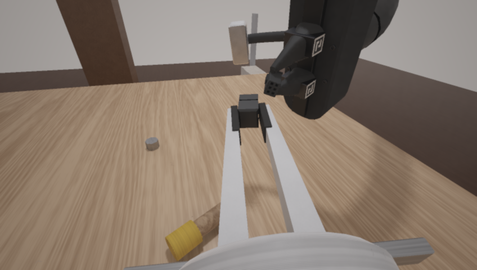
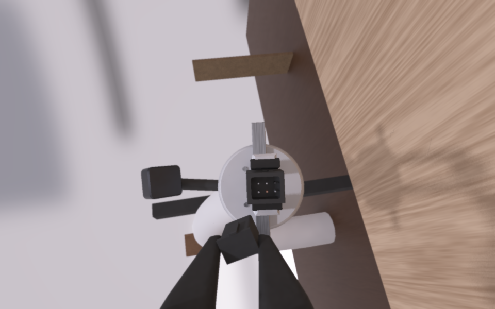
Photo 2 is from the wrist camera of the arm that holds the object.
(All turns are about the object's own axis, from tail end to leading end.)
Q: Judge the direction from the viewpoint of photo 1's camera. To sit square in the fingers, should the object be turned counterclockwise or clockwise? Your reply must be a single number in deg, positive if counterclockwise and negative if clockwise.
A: +20
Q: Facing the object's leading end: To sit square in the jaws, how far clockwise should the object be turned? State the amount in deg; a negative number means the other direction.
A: -20
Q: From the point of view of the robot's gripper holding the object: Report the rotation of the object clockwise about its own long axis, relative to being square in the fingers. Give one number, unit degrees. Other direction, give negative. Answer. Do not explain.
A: -20
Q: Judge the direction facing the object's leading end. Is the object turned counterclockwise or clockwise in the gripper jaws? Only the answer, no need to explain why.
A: clockwise
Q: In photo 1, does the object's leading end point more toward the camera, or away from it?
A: toward
